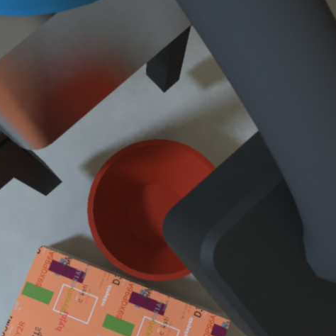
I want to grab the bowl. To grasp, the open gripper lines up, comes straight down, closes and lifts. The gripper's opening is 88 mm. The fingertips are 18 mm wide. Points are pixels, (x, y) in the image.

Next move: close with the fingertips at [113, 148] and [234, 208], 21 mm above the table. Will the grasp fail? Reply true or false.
false
